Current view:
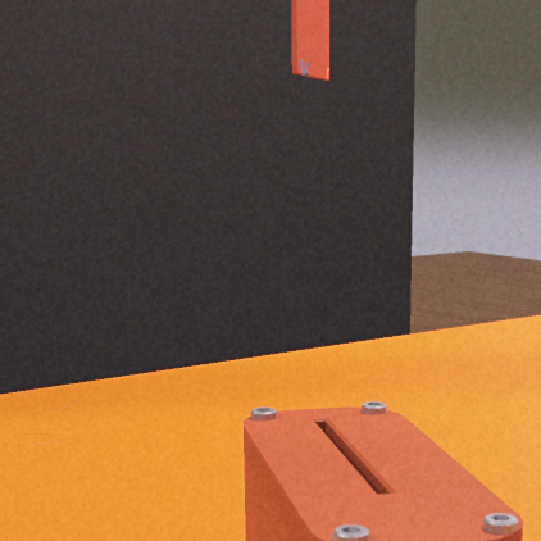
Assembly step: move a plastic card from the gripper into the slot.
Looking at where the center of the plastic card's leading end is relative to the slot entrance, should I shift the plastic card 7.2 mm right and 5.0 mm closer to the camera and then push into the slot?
Not yet. Turn the plastic card 19 degrees counterclockwise, as seen from its back end. Then make that move, and push it straight in.
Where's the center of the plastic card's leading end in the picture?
(312, 77)
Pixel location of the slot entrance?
(349, 451)
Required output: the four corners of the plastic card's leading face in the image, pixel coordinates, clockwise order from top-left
(293, 73), (298, 73), (328, 80), (324, 80)
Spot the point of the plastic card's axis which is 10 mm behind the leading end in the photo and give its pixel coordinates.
(312, 21)
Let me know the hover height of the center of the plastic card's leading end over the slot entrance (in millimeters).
72.4 mm
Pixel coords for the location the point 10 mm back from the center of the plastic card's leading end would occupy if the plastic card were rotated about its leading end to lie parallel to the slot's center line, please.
(312, 21)
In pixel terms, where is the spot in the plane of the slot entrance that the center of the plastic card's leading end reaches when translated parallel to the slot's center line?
(314, 445)
